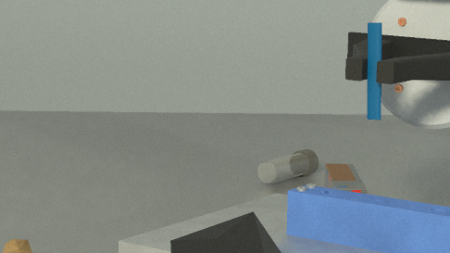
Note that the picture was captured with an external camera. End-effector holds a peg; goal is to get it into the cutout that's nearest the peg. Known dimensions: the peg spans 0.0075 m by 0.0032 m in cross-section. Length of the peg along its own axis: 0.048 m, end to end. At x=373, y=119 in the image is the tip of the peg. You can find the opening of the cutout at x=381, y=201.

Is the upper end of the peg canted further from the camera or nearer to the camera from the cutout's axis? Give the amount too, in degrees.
Further, 2°
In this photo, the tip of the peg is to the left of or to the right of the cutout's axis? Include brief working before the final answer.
Tip at x=373, y=119, cutout at x=381, y=201
Gap along the axis ≈ 40.5 mm
Pushed straight in, it lands at x=370, y=199
Its miss has a component of 10.2 px to the left
Scale that way ≈ 1.99 px/mm
Offset = 10.2 / 1.99 = 5.1 mm
Final answer: Left
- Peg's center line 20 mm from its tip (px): x=374, y=79
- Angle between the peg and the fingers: 88°
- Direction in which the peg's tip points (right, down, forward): [-0.01, 0.99, 0.11]
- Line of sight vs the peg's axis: 84°
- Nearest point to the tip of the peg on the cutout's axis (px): x=384, y=120
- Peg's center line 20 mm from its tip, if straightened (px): x=375, y=79
